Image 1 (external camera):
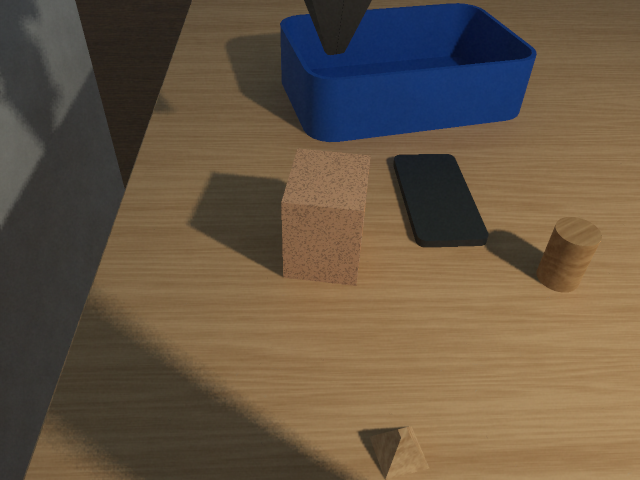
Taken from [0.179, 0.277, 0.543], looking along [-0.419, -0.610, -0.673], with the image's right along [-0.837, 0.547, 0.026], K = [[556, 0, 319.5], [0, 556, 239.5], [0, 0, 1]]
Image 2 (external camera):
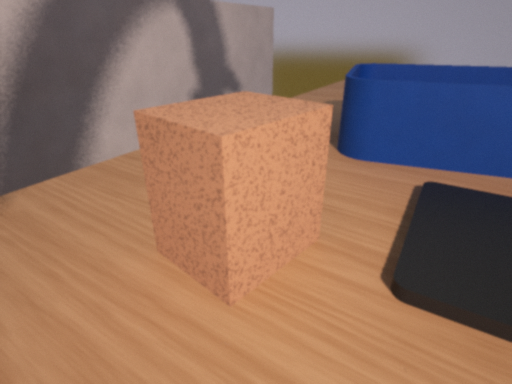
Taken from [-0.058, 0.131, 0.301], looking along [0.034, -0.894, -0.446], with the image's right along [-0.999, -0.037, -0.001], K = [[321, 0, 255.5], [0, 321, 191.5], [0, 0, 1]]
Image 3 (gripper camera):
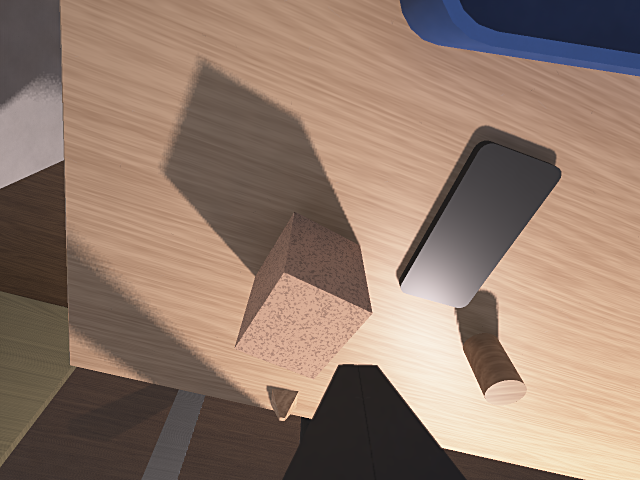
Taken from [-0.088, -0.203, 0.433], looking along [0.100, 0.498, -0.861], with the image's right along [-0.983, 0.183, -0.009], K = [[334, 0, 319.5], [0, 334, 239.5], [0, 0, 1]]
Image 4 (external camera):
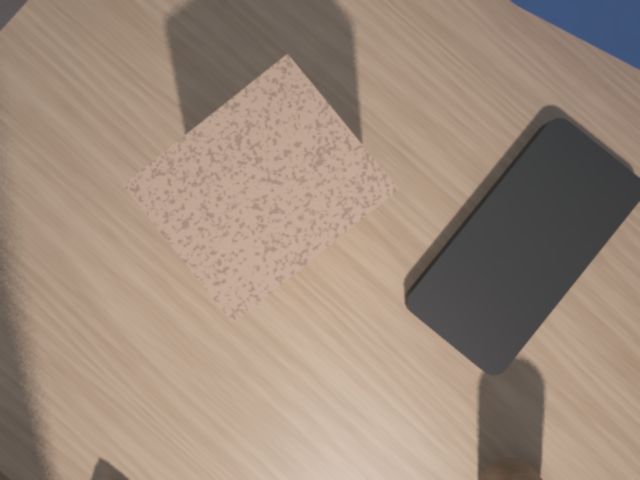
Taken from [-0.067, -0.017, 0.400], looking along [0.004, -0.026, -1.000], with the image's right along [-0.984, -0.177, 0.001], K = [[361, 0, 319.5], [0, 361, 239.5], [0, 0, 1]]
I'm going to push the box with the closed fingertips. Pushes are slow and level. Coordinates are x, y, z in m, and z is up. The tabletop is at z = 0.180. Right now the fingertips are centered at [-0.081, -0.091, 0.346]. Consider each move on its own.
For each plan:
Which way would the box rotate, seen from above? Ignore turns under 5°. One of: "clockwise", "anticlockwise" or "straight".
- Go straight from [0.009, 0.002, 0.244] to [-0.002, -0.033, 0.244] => clockwise
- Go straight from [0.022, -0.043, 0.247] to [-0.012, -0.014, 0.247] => anticlockwise
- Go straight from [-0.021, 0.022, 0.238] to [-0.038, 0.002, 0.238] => anticlockwise
